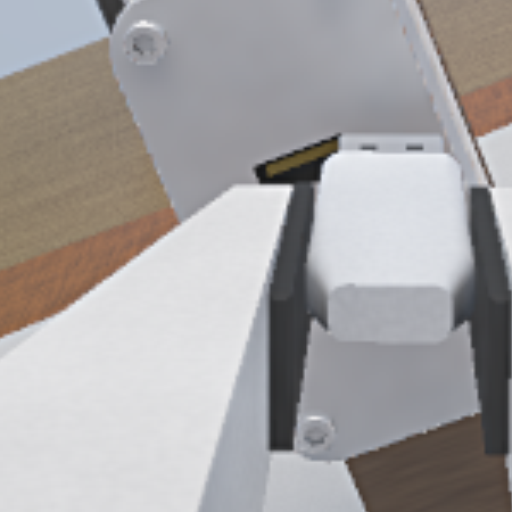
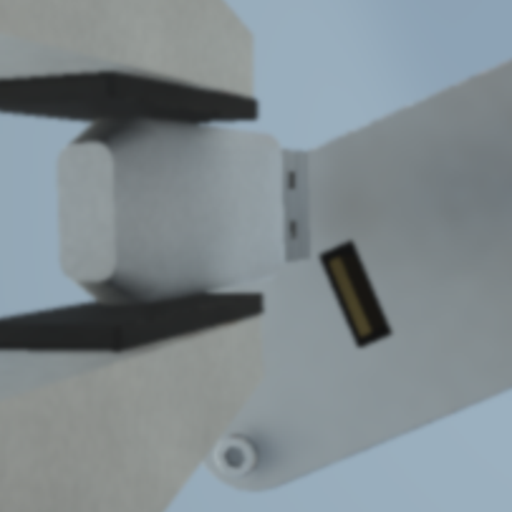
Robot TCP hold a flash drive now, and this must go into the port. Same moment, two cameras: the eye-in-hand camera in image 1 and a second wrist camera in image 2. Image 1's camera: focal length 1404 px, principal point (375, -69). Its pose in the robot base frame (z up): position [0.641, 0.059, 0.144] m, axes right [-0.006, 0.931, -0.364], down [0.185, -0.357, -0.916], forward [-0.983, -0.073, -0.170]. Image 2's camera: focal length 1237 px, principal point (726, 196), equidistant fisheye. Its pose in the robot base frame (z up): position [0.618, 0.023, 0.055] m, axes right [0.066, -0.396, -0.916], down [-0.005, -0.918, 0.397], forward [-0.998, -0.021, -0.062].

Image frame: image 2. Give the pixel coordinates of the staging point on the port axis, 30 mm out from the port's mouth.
(283, 317)
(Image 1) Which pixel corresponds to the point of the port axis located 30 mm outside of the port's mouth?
(288, 267)
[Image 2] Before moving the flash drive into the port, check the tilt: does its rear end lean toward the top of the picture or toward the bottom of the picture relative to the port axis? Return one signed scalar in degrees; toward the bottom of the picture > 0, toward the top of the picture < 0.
+1
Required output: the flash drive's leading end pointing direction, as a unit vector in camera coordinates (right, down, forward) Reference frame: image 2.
[-0.01, 0.00, 1.00]
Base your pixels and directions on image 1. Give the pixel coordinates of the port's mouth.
(304, 166)
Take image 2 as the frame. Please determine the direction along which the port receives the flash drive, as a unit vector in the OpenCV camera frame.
[-0.07, 0.01, 1.00]
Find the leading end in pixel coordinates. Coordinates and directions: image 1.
(391, 152)
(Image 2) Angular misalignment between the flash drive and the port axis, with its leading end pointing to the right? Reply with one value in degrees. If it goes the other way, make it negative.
+3
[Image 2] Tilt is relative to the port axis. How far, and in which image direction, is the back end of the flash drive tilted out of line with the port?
3° to the left
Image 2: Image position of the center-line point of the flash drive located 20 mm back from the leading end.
(222, 207)
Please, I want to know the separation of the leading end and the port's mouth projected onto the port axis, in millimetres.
8.8
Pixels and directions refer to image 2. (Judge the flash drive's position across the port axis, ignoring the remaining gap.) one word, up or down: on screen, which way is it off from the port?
up
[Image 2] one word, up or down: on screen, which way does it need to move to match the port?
down
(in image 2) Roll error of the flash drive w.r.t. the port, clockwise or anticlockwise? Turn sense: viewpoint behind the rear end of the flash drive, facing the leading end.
clockwise
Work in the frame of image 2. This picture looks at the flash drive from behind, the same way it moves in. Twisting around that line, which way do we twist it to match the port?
Counterclockwise.
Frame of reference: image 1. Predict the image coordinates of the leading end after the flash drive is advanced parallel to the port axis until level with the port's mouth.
(391, 128)
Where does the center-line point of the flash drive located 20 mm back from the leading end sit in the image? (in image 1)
(390, 207)
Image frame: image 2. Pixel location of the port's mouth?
(355, 294)
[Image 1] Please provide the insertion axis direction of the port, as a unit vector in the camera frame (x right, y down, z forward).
[0.01, -0.18, 0.98]
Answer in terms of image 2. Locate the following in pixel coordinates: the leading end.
(290, 205)
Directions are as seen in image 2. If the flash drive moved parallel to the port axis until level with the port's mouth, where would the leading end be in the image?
(311, 205)
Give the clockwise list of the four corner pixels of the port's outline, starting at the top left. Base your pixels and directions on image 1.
(252, 166), (343, 132), (357, 166), (266, 200)
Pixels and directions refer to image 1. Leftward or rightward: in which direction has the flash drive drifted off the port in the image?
Rightward
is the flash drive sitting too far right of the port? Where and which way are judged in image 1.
yes
